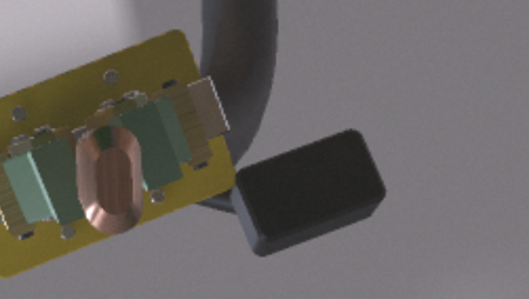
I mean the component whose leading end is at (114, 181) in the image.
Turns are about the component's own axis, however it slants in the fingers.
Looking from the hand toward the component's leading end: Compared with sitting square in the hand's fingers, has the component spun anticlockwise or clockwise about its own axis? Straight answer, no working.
anticlockwise
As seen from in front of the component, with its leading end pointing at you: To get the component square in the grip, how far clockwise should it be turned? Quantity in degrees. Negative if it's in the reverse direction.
-19
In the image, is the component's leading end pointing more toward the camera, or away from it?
toward
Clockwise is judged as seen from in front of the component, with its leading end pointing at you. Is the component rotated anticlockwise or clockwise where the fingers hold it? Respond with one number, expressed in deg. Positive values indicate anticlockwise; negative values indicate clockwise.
-19
